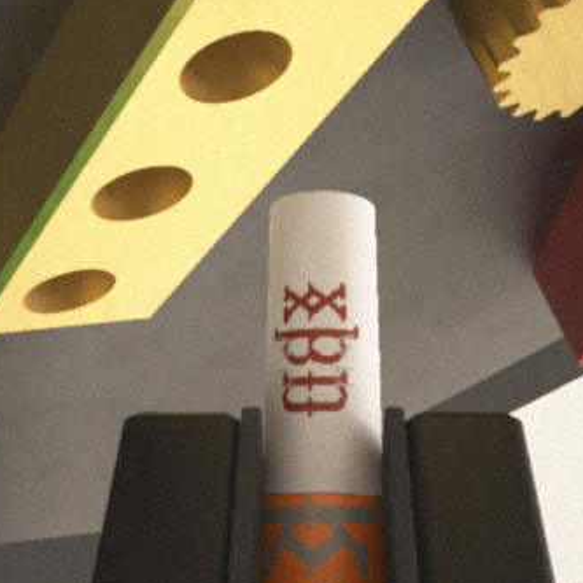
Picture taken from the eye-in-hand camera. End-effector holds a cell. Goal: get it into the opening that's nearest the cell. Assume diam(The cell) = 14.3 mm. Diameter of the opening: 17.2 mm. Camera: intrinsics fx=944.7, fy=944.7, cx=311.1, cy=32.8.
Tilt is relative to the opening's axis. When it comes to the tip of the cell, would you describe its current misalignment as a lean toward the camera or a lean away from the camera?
Toward
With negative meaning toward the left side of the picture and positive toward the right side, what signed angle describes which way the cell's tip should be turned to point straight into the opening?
-20°
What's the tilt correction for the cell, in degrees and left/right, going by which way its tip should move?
20° left
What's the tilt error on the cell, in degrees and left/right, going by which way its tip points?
20° right
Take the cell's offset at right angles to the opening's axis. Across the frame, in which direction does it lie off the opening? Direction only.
right
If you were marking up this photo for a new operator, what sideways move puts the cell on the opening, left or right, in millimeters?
Left, 4.3 mm
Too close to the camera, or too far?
Too far.
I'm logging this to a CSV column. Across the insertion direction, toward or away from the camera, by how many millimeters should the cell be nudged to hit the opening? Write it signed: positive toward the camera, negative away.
7.0
